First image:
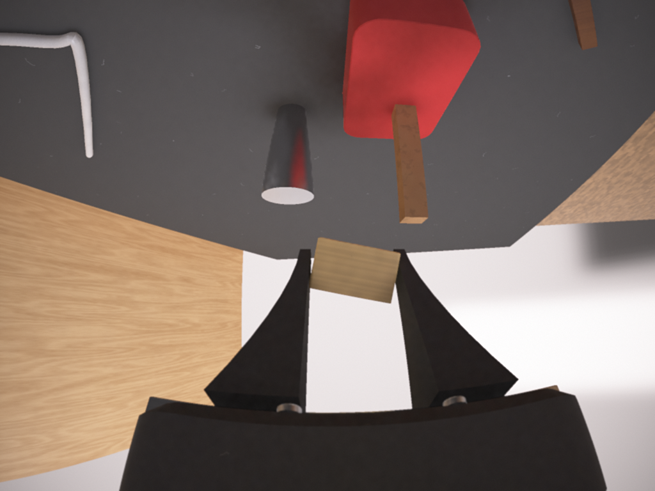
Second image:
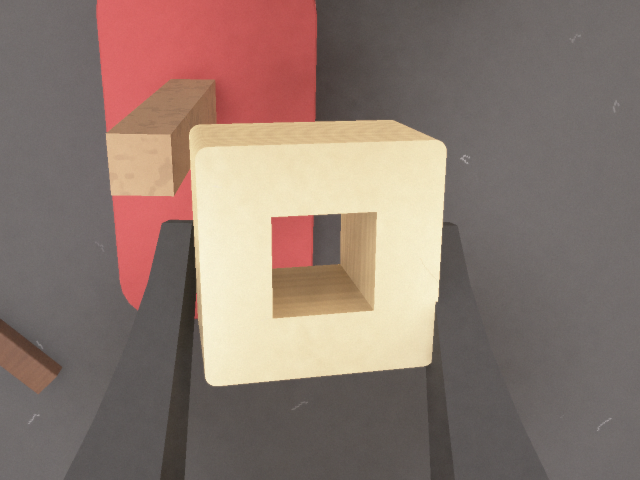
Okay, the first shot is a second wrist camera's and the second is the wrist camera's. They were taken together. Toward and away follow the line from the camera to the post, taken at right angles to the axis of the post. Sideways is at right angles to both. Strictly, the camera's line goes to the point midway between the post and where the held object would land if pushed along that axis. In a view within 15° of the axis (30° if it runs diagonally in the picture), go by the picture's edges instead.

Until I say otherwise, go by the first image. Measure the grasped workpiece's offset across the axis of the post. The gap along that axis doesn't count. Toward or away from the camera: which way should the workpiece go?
Away from the camera
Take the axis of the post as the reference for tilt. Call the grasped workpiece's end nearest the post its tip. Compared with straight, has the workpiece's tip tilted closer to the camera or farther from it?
Closer to the camera.
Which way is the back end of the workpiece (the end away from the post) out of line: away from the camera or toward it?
Away from the camera
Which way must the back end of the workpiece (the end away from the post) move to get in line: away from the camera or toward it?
Toward it
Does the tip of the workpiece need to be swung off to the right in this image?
No.
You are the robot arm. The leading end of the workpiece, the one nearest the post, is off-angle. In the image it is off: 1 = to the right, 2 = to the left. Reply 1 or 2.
1
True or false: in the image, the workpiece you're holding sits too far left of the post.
True
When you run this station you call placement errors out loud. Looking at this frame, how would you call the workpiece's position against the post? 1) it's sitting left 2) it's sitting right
1
